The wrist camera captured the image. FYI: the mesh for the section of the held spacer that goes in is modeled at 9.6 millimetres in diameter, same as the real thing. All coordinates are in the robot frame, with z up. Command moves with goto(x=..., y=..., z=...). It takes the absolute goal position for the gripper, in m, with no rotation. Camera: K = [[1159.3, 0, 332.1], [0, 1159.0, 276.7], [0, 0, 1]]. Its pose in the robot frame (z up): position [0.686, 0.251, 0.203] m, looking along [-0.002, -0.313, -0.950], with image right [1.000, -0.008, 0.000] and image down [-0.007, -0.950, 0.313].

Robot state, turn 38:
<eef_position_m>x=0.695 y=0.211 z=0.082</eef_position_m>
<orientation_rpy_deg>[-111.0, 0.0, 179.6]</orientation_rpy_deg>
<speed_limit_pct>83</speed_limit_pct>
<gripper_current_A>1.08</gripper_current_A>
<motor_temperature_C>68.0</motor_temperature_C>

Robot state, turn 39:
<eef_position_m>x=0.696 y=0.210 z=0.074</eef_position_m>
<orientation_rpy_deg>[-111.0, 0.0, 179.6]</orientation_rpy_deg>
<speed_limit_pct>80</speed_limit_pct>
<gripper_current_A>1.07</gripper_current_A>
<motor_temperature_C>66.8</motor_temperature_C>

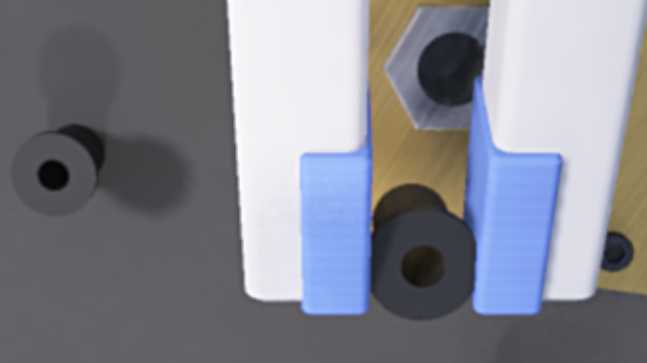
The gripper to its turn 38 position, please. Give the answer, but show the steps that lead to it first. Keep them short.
Now at x=0.696 y=0.210 z=0.074
Move by x=-0.001 y=0.001 z=0.008
x: 0.696 - 0.001 = 0.695
y: 0.210 + 0.001 = 0.211
z: 0.074 + 0.008 = 0.082
Answer: goto(x=0.695, y=0.211, z=0.082)
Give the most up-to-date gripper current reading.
1.07 A
